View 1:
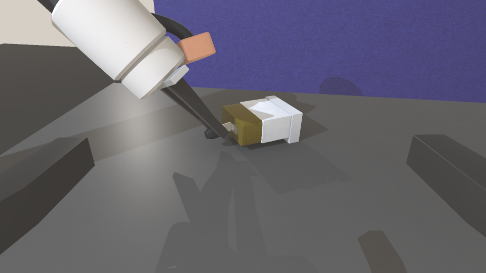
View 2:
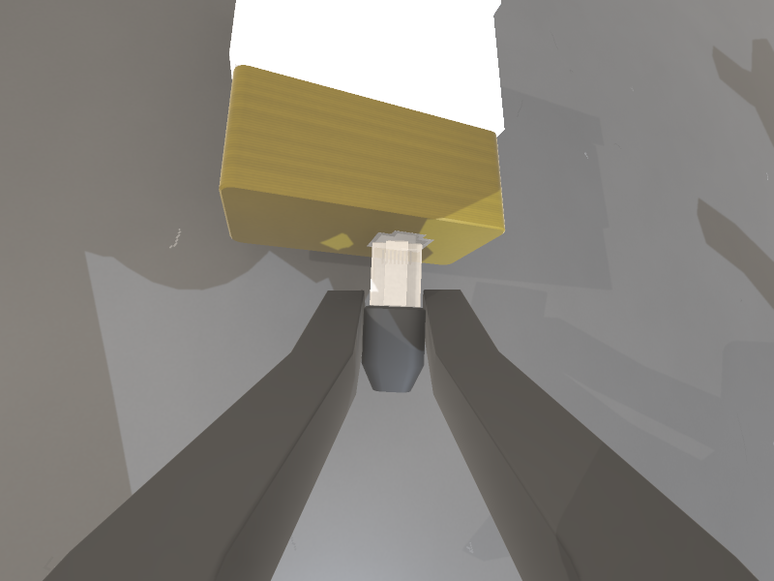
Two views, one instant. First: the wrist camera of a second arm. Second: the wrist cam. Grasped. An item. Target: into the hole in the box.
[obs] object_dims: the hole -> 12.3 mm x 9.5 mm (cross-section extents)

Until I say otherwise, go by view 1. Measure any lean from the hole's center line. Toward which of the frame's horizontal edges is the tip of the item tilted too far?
Toward the top edge

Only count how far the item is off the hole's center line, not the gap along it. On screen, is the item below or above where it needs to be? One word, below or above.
above

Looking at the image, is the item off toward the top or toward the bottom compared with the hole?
It's off toward the top of the image.

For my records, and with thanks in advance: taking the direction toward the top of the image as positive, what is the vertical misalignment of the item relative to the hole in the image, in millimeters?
+4.3 mm

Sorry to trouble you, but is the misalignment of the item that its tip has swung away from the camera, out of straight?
No
